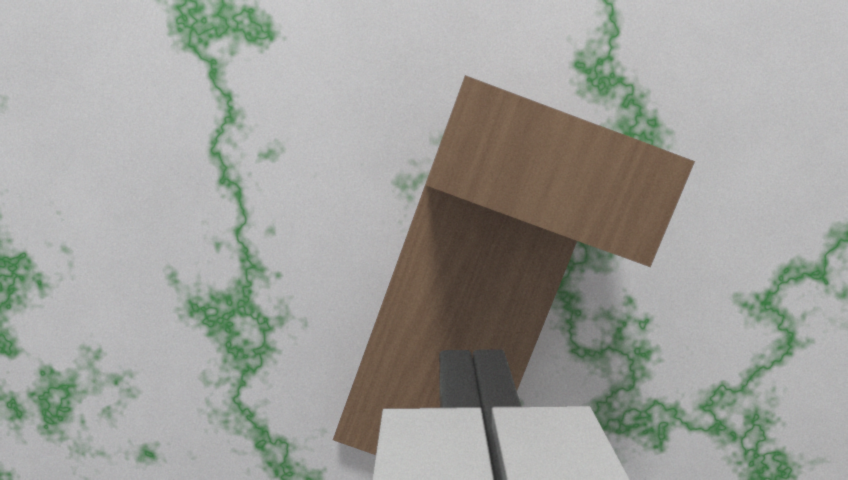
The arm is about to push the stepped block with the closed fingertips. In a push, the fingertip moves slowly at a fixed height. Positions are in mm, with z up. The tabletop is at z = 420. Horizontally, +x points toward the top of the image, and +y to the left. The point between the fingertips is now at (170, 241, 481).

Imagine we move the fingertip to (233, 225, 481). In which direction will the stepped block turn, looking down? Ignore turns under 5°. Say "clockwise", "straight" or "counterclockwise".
straight
